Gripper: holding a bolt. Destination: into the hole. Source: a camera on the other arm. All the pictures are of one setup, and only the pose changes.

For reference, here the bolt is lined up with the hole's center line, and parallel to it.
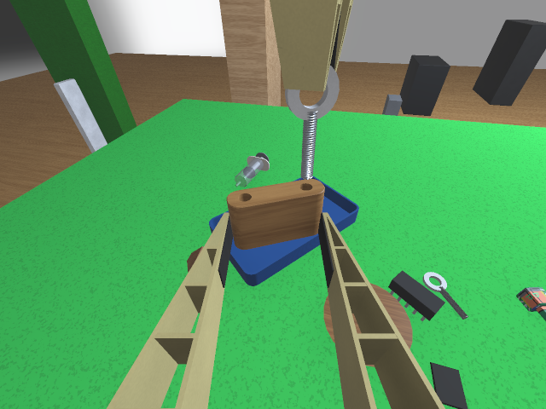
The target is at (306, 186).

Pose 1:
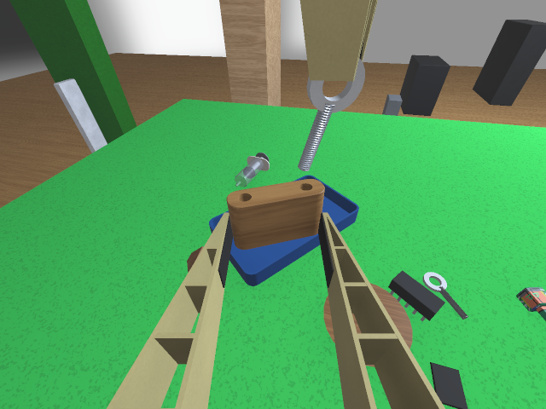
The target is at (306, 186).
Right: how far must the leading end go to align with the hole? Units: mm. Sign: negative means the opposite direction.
2
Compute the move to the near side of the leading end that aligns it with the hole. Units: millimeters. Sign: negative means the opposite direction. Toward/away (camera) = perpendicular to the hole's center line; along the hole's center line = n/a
0
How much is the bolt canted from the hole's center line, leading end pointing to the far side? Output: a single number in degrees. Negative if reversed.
2.9
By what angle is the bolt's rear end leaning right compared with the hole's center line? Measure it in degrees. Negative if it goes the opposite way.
15.3
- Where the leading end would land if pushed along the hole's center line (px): (302, 187)

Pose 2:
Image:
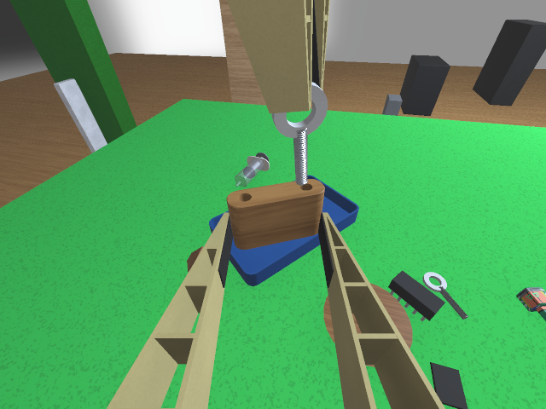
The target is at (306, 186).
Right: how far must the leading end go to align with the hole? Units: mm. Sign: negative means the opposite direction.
2
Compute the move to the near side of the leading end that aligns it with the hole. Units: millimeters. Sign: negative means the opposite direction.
1
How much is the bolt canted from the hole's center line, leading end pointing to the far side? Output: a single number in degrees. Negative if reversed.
14.1
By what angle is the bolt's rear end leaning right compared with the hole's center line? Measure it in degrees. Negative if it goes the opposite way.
-2.9
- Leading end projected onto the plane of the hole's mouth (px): (301, 185)

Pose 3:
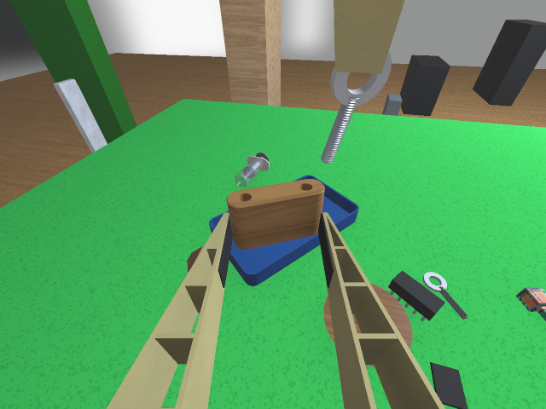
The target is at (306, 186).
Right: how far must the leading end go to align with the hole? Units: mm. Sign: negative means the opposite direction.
-9
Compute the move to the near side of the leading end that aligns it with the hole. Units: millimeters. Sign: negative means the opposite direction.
4
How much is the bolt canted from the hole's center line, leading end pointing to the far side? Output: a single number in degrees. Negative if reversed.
8.8
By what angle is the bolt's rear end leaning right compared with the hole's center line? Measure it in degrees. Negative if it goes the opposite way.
12.2
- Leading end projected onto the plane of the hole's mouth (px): (323, 183)

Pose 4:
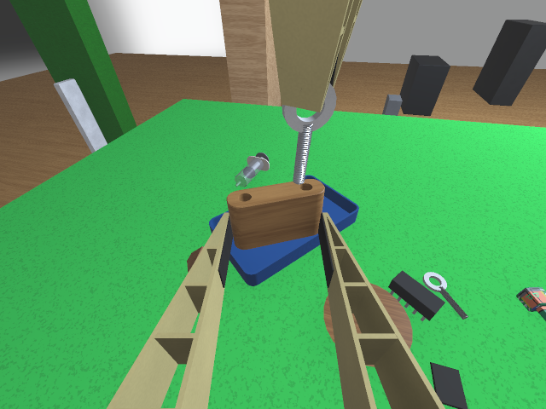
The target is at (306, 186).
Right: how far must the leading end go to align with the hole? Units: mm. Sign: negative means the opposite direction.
4
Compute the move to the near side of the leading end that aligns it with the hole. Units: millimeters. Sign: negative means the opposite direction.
2
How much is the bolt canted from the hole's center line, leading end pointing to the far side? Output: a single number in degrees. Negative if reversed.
7.5
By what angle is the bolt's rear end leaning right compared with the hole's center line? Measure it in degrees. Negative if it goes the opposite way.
4.4
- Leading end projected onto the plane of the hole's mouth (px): (298, 184)

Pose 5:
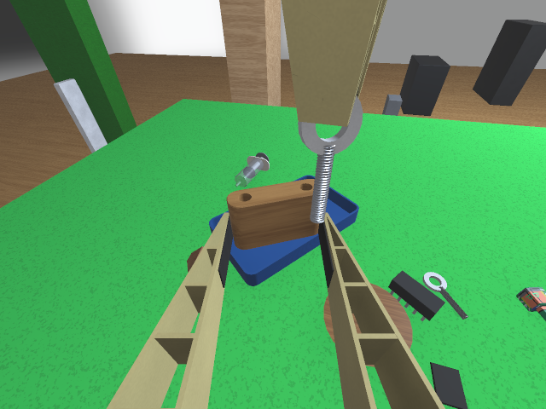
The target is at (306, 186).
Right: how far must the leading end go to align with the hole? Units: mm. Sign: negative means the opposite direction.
-6
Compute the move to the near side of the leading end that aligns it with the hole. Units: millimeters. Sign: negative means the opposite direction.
-27
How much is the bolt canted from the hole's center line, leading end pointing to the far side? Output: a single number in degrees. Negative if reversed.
-7.1
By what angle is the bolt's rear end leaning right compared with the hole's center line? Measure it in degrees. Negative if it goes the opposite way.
1.6
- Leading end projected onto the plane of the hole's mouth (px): (316, 223)

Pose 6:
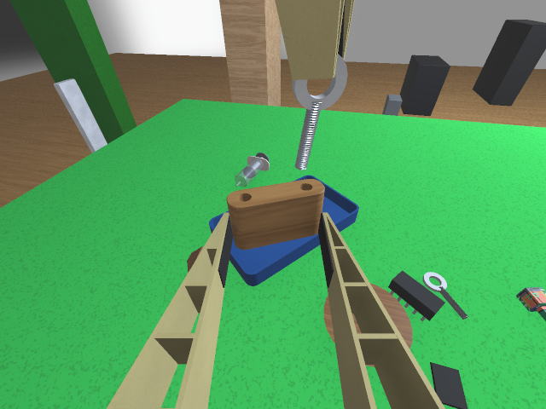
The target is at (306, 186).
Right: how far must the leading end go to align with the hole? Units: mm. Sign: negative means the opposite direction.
3
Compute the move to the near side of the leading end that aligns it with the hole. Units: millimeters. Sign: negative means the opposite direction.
2
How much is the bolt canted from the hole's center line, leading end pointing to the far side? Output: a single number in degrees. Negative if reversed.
1.3
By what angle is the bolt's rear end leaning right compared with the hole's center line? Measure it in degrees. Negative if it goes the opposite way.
8.6
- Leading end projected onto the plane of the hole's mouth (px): (299, 184)

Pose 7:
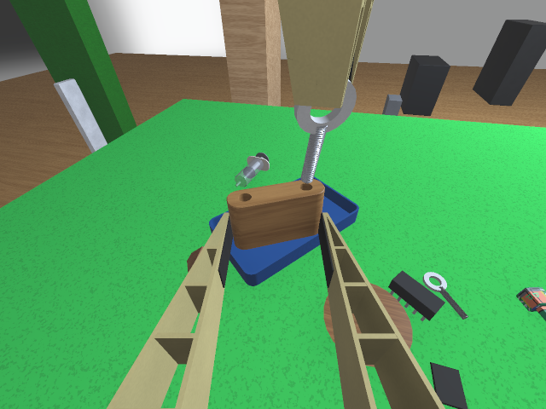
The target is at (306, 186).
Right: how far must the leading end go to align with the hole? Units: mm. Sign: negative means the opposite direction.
0
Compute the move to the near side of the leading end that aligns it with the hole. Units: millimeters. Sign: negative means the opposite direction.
-3
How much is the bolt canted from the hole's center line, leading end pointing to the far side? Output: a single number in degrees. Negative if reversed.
16.5
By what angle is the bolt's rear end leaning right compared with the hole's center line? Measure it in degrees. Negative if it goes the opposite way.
6.7
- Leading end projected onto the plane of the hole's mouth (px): (306, 190)
